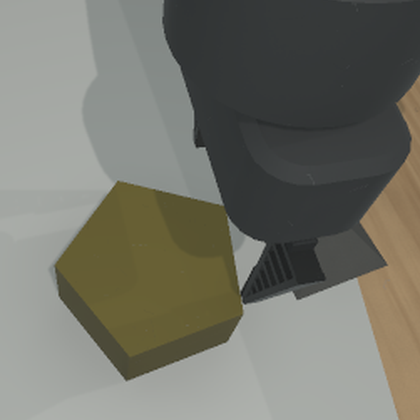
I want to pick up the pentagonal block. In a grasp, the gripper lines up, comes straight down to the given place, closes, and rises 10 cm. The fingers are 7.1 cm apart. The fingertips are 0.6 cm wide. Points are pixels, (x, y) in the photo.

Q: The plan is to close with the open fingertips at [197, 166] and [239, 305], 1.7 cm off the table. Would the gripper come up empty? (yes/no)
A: yes
